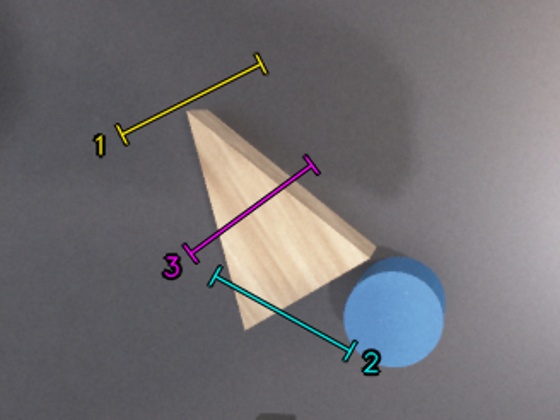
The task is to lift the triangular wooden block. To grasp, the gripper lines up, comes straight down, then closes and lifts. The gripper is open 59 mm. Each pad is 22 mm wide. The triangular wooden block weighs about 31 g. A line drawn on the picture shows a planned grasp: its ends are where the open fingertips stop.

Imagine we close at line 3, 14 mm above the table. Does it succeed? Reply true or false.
true
